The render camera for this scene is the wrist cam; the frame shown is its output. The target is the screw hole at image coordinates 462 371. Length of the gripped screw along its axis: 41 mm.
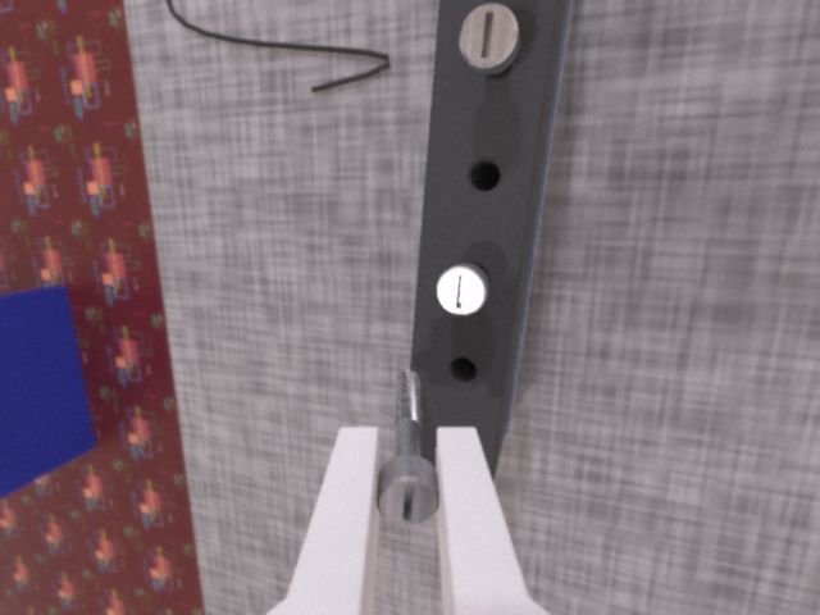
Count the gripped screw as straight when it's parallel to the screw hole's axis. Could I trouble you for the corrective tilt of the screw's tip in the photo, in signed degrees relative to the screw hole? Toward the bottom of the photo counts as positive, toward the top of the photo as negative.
+8.5°
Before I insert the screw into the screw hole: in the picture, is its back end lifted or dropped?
Dropped
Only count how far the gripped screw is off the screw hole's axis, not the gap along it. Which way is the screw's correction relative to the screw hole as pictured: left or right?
Right
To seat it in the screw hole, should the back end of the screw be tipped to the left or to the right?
left
